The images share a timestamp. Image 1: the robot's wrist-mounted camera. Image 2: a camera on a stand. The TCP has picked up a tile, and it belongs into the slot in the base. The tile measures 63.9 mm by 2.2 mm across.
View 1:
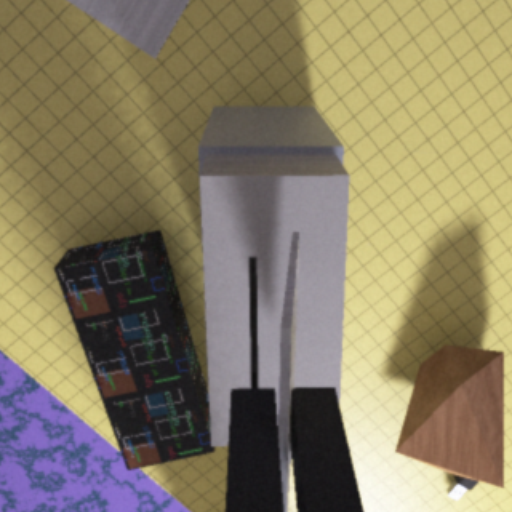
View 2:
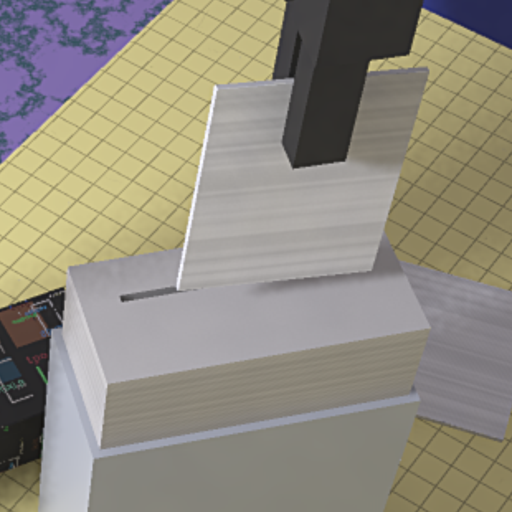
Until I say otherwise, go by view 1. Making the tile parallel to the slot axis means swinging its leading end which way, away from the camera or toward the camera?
Toward
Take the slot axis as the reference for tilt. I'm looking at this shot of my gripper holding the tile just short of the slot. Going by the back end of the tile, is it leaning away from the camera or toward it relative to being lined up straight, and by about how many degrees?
Toward the camera, 4°
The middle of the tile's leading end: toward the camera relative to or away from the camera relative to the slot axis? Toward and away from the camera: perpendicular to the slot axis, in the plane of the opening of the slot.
Toward
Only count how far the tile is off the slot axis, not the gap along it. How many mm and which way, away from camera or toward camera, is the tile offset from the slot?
12.3 mm toward the camera.
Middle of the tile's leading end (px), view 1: [293, 323]
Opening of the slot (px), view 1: [254, 340]
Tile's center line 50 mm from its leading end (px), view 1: [287, 397]
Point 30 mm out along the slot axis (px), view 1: [254, 384]
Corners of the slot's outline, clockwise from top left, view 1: [248, 257], [257, 256], [258, 415], [251, 416]
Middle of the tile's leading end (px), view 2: [274, 278]
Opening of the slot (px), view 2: [216, 282]
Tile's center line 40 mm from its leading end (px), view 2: [298, 181]
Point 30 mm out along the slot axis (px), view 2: [227, 220]
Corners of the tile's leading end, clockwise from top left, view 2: [177, 286], [367, 266], [369, 271], [179, 291]
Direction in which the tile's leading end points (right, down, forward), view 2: [-0.04, 0.69, 0.72]
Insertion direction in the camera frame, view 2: [0.01, 0.61, 0.79]
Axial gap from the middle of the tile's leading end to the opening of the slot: 13.8 mm
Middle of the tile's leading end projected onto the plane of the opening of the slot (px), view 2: [268, 306]
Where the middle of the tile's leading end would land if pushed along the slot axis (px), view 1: [290, 306]
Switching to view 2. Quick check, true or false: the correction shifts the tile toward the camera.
False
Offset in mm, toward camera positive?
6.1 mm
